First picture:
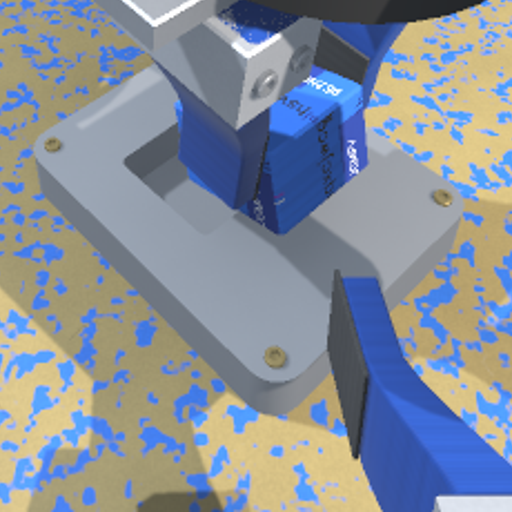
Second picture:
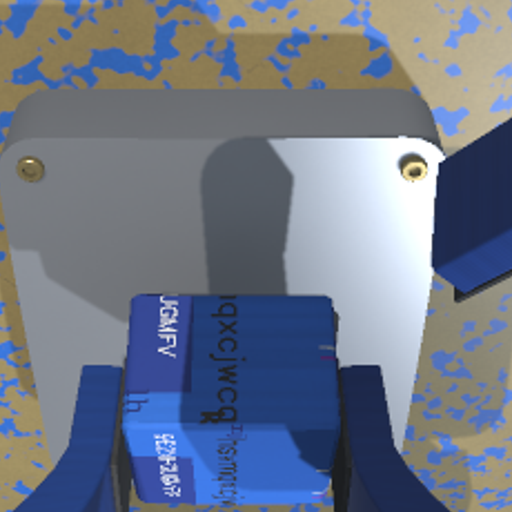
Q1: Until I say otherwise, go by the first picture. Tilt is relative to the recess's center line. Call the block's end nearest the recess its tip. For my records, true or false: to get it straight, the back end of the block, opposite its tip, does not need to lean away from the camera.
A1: True
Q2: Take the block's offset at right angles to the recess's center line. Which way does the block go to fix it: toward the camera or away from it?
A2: Away from the camera, 11 mm.
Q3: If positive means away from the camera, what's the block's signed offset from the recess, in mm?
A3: -11 mm
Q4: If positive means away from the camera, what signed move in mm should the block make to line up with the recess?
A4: +11 mm
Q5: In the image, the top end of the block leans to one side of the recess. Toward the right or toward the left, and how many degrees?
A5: Toward the left, 10°
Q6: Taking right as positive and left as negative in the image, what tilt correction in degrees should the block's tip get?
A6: -10°
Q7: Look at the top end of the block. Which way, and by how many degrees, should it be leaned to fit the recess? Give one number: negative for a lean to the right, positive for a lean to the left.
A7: -10°
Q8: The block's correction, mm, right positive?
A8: -17 mm
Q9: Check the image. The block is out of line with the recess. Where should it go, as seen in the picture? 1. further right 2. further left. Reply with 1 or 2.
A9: 2
